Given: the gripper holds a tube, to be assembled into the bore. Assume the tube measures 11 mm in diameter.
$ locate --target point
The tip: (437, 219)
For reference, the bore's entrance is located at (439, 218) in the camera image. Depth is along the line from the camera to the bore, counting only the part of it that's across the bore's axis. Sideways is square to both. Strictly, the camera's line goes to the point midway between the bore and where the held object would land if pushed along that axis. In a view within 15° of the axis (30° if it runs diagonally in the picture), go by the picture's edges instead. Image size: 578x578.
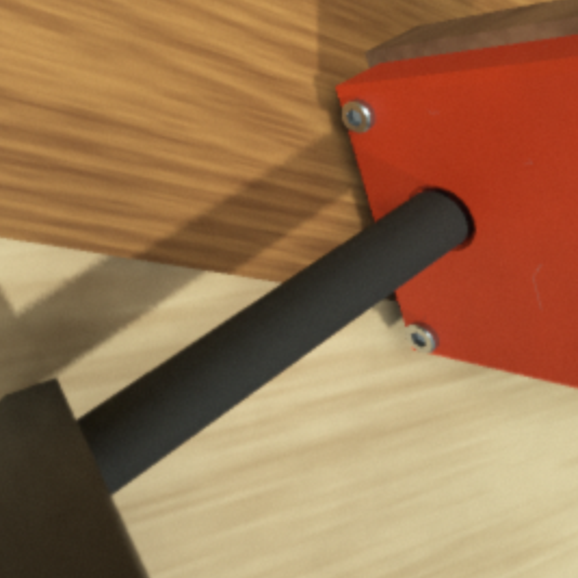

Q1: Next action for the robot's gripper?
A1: Swing the tube's back end 3 degrees to the near side, pivoting on its tip. Then slide it straight in.
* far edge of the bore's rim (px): (419, 232)
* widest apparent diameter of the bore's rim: 69 px
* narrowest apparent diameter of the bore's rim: 49 px
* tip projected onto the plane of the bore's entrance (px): (438, 218)
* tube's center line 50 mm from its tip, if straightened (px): (235, 355)
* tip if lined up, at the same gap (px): (437, 219)
